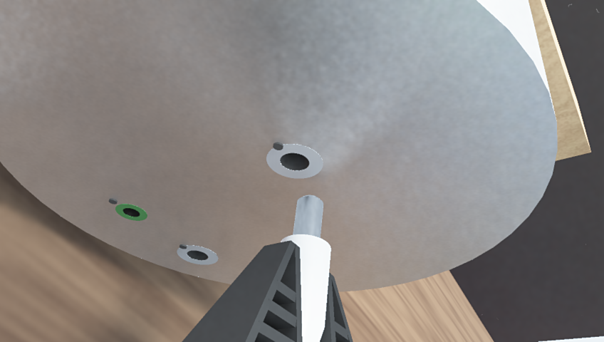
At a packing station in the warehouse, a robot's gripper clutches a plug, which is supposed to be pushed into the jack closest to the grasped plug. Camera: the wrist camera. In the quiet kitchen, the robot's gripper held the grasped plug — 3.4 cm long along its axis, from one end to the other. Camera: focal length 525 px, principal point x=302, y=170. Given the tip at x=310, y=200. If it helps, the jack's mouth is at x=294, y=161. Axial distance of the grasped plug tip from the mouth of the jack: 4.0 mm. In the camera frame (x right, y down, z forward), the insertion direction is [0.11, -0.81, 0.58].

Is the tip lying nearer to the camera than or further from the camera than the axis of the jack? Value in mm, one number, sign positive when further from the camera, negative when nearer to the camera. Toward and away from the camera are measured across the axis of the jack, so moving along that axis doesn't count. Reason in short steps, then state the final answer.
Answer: Tip at x=310, y=200, jack at x=294, y=161
Gap along the axis ≈ 4.0 mm
Pushed straight in, it lands at x=312, y=184
Its miss has a component of 20.1 px further from the camera
Scale that way ≈ 2.8 px/mm
Offset = 20.1 / 2.8 = 7.2 mm
So: +7.2
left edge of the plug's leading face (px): x=301, y=198
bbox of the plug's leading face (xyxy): [301, 194, 319, 205]
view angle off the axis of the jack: 53°
